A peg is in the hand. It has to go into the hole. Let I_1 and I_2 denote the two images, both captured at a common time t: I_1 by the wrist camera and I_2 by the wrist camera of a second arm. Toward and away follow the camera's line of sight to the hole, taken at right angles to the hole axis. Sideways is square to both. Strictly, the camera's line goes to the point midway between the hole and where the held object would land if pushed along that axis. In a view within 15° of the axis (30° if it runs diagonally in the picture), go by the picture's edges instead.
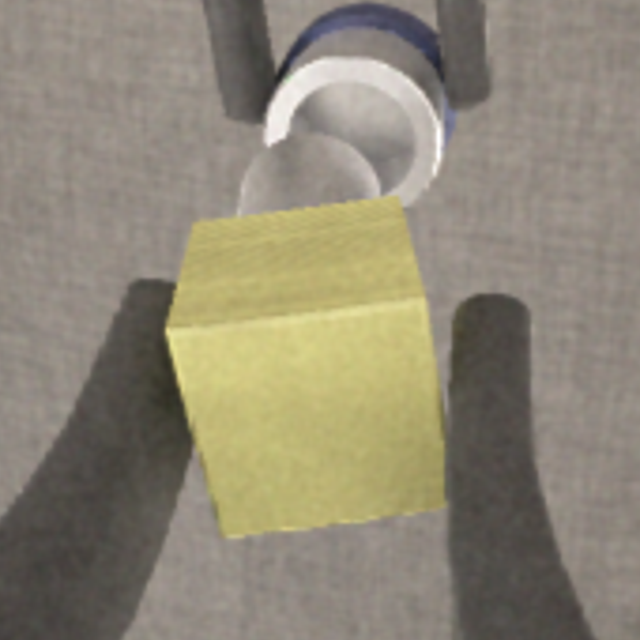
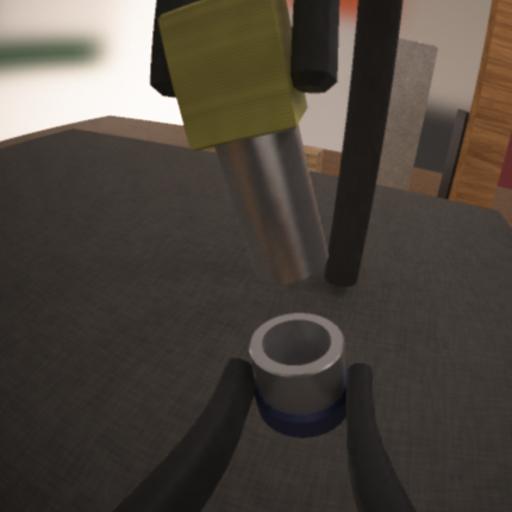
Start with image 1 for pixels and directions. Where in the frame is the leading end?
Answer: (310, 199)
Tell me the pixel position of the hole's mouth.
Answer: (351, 142)
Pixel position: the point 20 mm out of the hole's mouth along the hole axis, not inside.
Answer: (328, 204)
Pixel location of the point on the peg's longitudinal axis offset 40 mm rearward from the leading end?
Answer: (315, 366)
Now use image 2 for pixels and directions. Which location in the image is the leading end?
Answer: (291, 261)
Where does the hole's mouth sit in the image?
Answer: (296, 341)
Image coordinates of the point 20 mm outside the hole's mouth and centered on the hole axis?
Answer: (288, 269)
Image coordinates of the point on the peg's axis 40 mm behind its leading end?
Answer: (238, 56)
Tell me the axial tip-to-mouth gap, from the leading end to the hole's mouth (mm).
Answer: 23.3 mm
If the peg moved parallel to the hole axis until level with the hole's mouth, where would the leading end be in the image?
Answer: (300, 347)
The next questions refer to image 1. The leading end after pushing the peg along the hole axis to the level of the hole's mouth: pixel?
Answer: (339, 127)
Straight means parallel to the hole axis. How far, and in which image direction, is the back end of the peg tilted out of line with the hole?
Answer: 7.2° to the right
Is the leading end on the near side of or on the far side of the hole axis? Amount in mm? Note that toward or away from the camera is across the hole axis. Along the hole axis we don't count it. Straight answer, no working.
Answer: Near side, 1.4 mm
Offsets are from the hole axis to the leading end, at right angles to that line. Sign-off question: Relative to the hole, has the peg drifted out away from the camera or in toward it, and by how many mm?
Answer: In toward the camera, 1.4 mm
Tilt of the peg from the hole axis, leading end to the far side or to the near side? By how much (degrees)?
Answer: Far side, 7.6 deg
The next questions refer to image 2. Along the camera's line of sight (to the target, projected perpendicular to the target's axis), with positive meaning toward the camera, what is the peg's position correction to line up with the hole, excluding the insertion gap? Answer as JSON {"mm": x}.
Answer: {"mm": -2.4}
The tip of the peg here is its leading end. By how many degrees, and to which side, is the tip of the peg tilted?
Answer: 10.4° to the right
